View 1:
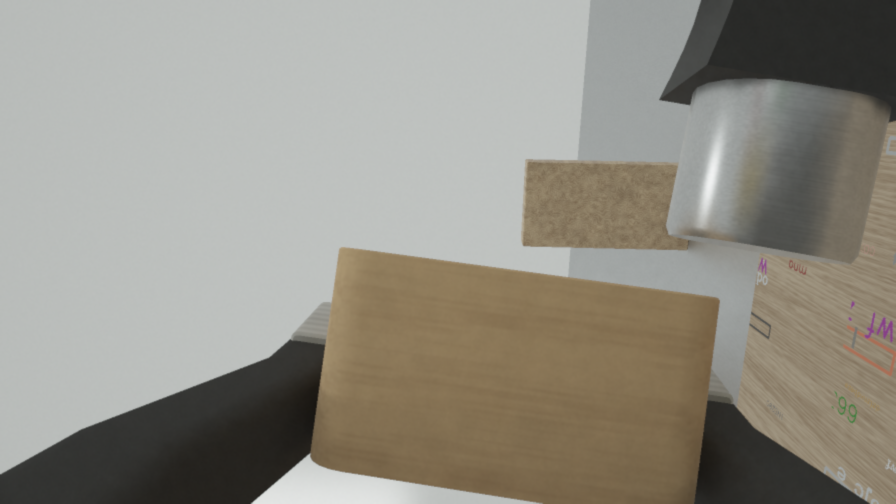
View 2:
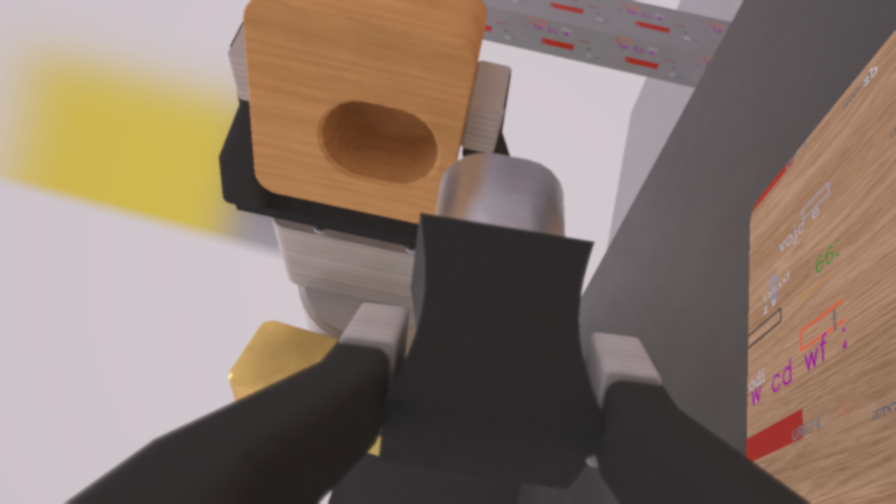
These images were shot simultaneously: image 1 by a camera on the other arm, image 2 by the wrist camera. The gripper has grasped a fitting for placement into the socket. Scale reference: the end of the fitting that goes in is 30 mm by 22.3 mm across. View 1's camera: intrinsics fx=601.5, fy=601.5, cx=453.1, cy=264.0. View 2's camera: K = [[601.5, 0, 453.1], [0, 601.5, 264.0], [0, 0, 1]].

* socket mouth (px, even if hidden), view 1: (557, 278)
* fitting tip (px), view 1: (755, 249)
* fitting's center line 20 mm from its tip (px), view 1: (780, 131)
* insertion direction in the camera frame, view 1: [-0.14, 0.99, -0.02]
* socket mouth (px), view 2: (378, 146)
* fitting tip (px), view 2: (501, 190)
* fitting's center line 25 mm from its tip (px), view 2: (496, 266)
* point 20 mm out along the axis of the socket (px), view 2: (360, 192)
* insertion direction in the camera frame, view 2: [0.13, -0.68, 0.72]
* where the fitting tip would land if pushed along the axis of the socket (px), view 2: (504, 168)
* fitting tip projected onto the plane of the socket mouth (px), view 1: (748, 304)
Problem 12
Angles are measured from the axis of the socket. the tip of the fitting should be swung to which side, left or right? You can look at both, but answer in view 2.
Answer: right
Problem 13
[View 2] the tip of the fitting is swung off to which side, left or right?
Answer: left
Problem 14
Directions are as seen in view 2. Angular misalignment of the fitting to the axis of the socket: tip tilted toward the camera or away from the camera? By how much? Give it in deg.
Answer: 4° toward
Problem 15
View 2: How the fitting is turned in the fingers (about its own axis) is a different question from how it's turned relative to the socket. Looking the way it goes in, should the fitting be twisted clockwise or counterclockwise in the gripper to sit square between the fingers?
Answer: It should be twisted counterclockwise in the gripper.
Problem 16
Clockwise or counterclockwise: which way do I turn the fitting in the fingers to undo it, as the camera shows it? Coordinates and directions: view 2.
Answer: counterclockwise
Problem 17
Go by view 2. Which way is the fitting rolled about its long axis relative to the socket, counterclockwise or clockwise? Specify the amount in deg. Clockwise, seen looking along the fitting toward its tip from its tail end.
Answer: 1° counterclockwise
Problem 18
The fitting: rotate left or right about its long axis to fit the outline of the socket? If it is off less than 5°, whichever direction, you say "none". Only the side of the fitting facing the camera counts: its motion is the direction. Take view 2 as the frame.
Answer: none
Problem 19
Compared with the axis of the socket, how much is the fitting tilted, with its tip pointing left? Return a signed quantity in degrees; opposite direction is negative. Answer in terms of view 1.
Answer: +4
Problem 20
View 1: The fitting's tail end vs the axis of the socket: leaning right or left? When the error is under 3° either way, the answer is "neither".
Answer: right
